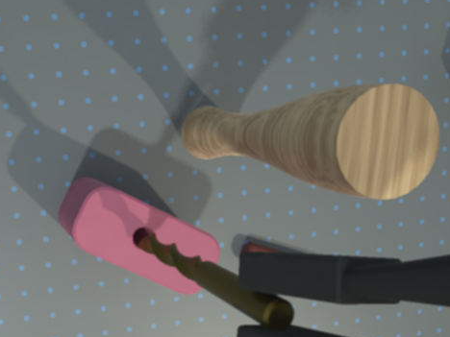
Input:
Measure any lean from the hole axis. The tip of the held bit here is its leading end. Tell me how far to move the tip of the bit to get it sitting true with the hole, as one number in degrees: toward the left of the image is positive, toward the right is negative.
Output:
-3°
